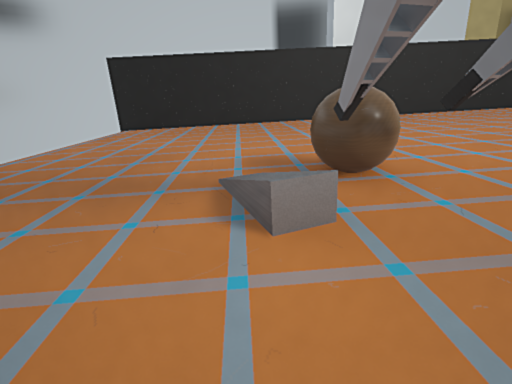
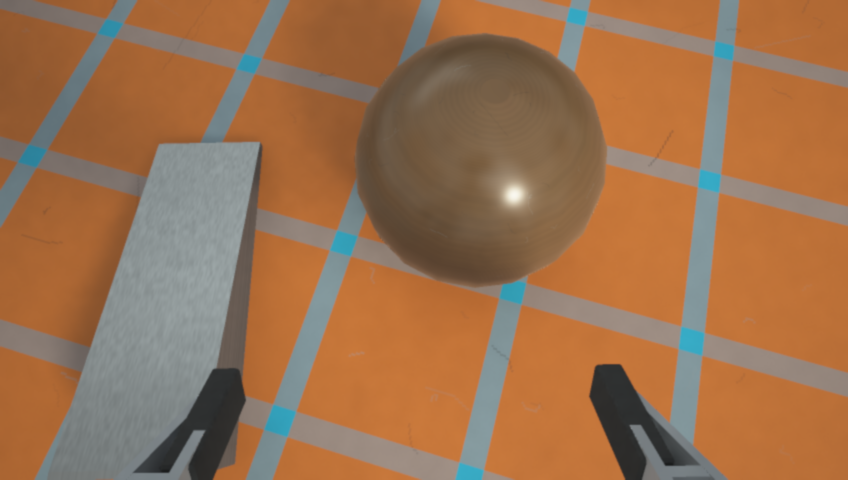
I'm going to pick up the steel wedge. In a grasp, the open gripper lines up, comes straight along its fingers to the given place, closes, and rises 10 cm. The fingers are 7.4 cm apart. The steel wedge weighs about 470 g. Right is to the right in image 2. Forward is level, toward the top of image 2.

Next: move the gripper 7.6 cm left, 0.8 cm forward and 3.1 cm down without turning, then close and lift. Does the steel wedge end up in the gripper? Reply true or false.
true
